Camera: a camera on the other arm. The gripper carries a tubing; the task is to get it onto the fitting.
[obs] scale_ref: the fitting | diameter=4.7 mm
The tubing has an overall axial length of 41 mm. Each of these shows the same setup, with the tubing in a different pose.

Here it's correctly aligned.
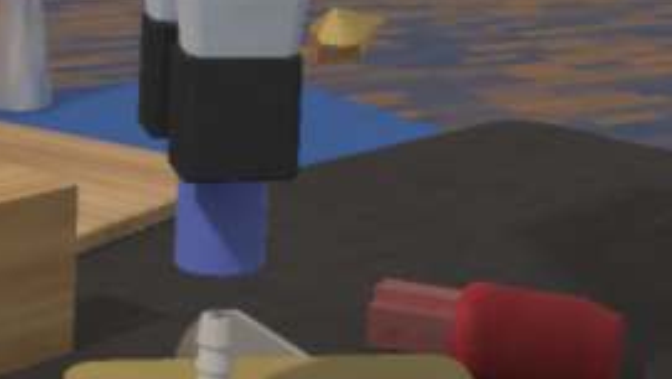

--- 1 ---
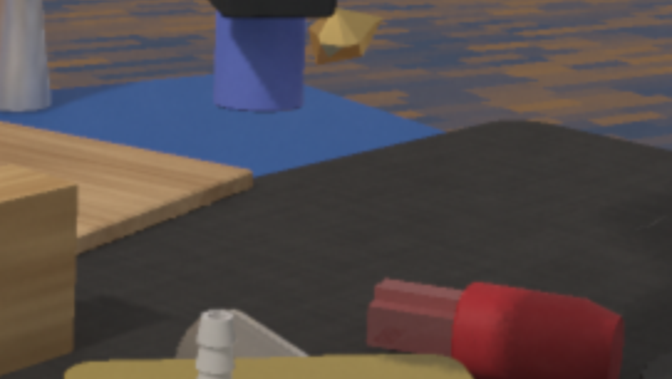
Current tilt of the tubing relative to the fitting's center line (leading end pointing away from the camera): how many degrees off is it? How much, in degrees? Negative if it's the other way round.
-4
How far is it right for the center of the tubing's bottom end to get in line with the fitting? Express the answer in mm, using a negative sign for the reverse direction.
-3.8
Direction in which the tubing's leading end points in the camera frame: [-0.03, 1.00, -0.01]

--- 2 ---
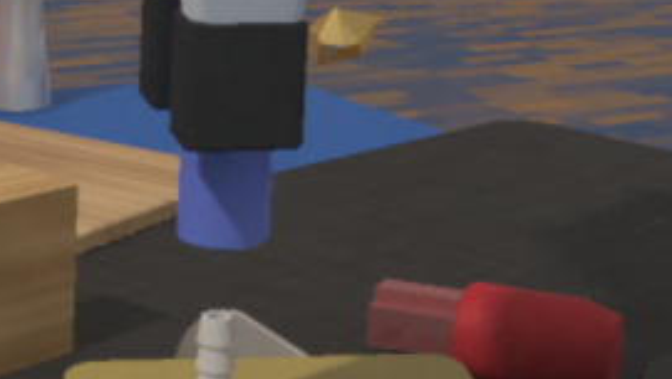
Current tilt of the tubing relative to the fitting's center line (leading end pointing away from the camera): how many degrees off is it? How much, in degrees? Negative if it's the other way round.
0
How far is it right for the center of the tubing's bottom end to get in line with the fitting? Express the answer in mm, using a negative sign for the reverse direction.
-0.2
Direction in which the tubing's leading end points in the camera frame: [-0.04, 1.00, 0.06]

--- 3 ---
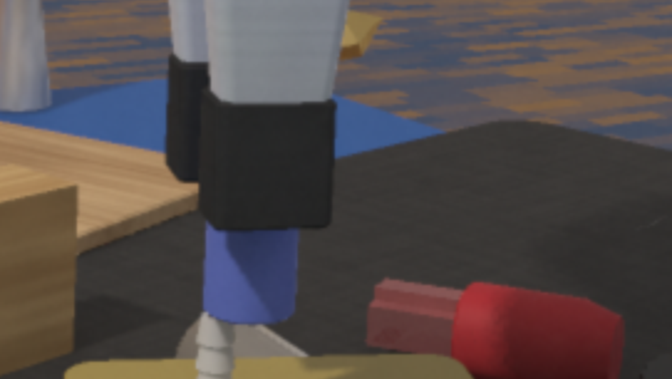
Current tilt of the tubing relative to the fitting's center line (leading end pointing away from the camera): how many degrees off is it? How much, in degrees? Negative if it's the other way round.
0
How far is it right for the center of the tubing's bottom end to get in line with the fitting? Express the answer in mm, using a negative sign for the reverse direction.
-3.7
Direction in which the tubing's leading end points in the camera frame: [-0.05, 1.00, 0.07]

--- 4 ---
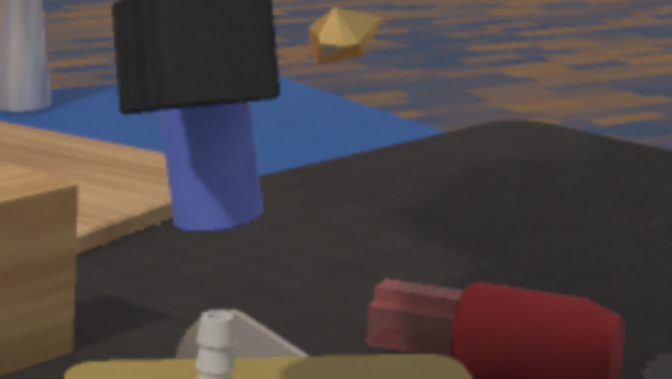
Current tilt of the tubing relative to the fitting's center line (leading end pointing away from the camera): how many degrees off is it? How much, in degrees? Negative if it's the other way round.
0
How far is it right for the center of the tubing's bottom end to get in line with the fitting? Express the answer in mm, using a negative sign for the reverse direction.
0.3
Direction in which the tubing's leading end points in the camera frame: [0.12, 0.99, 0.07]

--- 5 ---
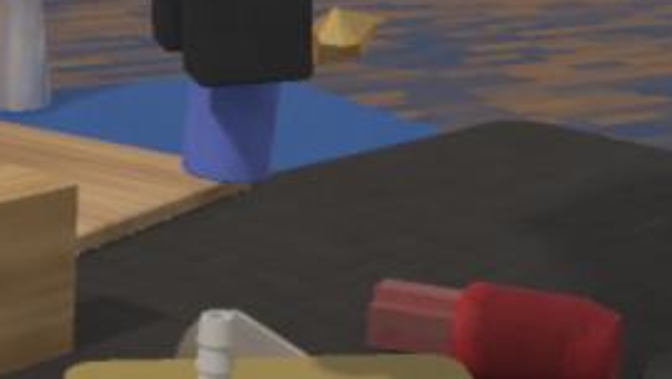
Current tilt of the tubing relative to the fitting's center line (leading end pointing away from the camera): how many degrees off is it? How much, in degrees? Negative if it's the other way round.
0
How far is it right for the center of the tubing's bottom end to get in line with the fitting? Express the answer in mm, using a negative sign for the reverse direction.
-0.2
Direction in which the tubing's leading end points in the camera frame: [-0.12, 0.99, 0.05]

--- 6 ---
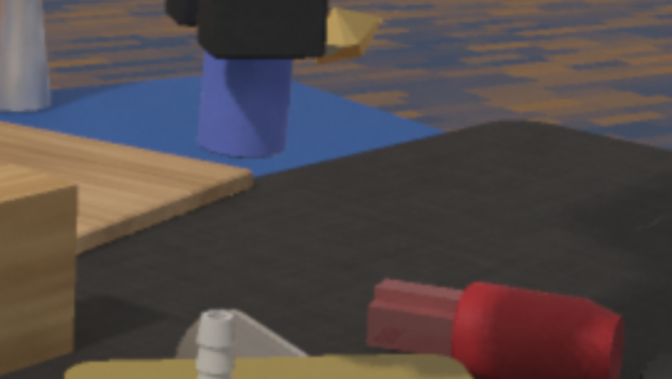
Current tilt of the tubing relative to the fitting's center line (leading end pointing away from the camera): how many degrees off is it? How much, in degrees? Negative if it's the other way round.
2
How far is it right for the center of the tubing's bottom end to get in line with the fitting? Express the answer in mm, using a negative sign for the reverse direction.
-2.0
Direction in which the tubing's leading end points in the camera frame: [-0.09, 0.99, 0.10]

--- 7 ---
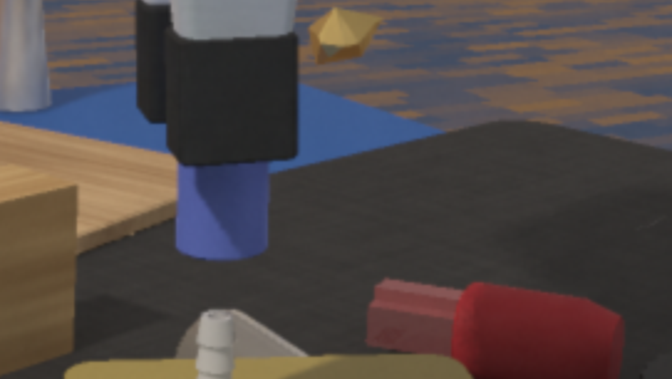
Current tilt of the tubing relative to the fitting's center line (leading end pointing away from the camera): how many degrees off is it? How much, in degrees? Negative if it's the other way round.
0
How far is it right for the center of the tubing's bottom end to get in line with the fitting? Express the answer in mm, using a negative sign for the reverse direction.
-0.2
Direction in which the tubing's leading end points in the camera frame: [-0.03, 1.00, 0.06]
